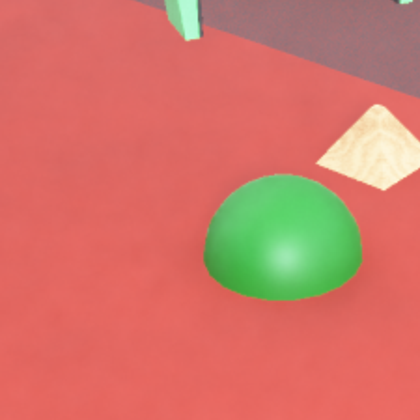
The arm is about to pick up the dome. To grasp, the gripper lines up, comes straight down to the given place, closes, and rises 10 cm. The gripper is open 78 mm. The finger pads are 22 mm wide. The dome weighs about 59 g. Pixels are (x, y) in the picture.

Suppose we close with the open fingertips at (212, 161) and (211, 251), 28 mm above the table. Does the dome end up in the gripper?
No
